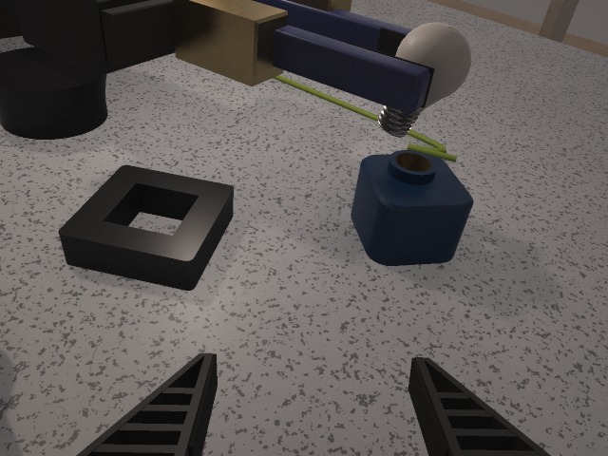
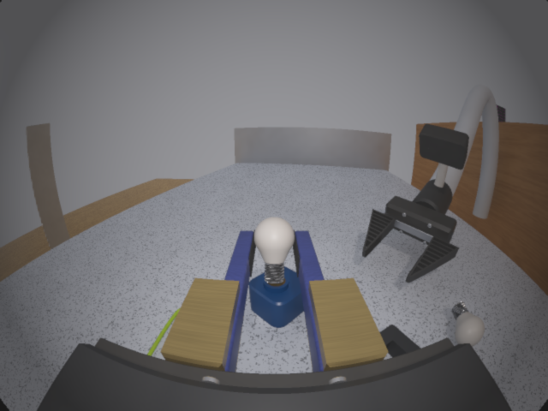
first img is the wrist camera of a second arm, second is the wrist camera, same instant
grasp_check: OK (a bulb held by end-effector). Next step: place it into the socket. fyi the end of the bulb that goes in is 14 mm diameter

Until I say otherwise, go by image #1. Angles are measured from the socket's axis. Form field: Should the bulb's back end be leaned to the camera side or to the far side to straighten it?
The back end should be leaned 6.0° to the far side.
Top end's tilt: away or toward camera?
toward
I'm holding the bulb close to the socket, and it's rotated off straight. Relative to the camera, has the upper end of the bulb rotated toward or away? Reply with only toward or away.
toward
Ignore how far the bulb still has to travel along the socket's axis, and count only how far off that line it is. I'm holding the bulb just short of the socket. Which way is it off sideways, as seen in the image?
Left.
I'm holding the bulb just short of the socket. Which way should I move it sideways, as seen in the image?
Right.
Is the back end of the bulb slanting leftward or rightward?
It slants rightward.
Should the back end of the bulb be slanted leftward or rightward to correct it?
It should be slanted leftward.
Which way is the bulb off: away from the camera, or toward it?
away
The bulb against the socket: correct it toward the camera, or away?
toward the camera
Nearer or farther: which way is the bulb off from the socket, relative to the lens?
Farther
